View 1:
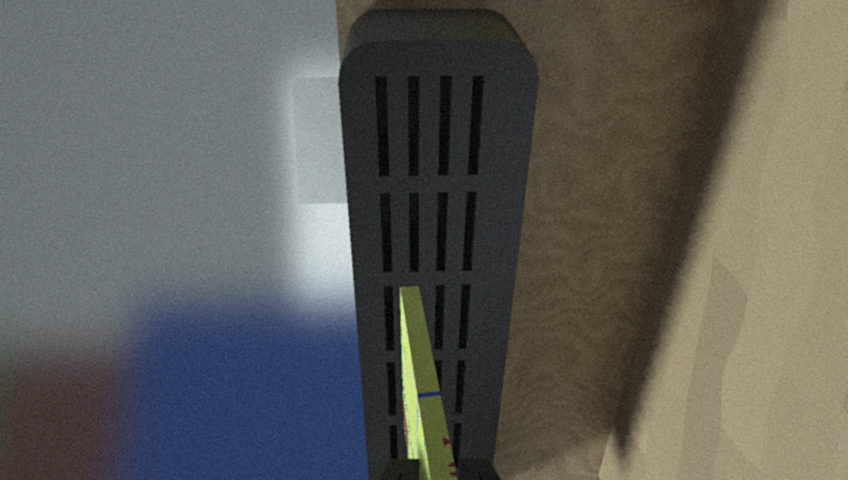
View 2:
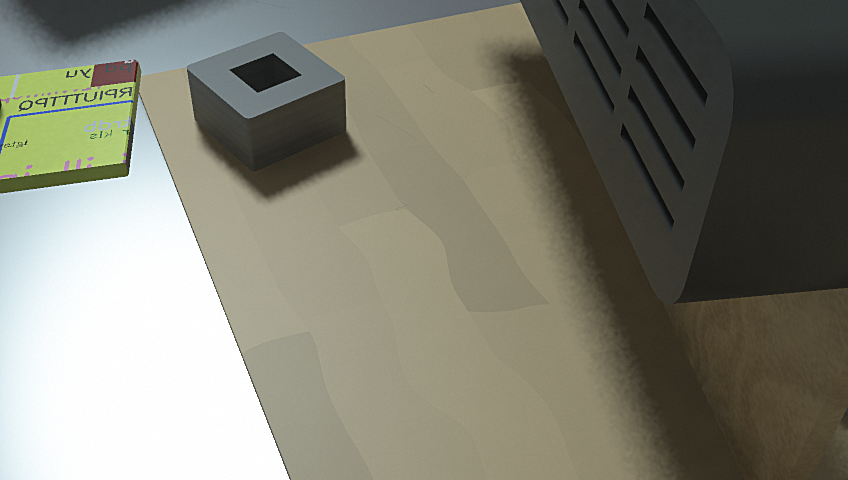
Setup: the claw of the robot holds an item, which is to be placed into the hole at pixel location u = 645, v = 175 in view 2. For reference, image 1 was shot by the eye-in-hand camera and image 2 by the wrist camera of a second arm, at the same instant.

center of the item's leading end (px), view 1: [410, 360]
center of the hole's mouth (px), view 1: [475, 127]
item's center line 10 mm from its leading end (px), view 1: [420, 425]
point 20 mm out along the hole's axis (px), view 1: [487, 167]
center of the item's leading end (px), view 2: [133, 113]
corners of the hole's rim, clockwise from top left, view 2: [622, 122], [674, 220], [670, 234], [620, 135]
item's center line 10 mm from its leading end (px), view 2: [56, 124]
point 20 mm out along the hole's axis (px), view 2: [517, 184]
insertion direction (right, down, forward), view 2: [0.99, -0.08, 0.13]
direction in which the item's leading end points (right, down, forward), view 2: [0.99, -0.14, 0.07]
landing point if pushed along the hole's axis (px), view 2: [667, 81]
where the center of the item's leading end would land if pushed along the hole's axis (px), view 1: [401, 127]
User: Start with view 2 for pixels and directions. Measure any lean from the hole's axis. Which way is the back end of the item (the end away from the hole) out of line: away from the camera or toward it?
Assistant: Away from the camera
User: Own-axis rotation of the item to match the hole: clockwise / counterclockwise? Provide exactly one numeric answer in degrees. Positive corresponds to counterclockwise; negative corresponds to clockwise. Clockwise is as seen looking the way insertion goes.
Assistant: 0
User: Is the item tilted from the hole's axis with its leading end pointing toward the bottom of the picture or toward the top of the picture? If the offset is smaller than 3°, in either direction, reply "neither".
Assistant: up
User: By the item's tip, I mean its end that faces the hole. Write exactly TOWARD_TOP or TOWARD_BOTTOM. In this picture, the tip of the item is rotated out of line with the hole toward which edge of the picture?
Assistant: TOWARD_TOP
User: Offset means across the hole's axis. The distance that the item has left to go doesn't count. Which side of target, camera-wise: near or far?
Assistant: Near.
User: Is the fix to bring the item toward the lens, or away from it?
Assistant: Away from the lens, 10.4 mm.
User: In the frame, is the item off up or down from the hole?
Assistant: up
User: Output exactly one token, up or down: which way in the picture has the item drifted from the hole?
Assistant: up
